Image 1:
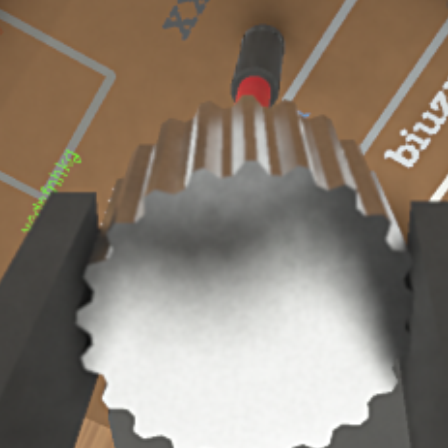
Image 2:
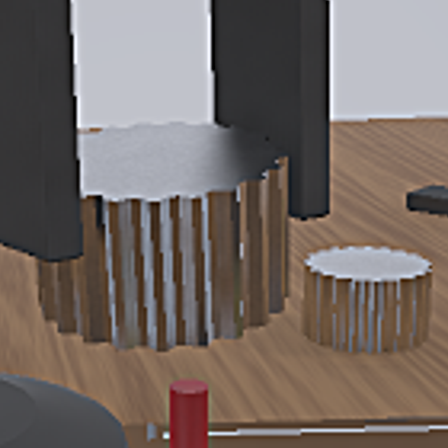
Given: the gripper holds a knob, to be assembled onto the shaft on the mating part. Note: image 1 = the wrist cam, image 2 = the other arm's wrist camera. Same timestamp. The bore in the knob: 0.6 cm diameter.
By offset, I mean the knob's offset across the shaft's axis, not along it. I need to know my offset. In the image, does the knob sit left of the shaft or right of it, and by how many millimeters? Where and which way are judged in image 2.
Left of it, 4 mm
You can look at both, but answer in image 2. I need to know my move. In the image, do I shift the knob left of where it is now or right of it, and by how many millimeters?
Right of it, 4 mm
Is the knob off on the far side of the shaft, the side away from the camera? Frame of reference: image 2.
Yes
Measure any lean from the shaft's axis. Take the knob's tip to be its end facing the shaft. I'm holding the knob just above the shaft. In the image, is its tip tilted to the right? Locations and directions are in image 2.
Yes
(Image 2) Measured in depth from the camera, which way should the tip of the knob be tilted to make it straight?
Toward the camera
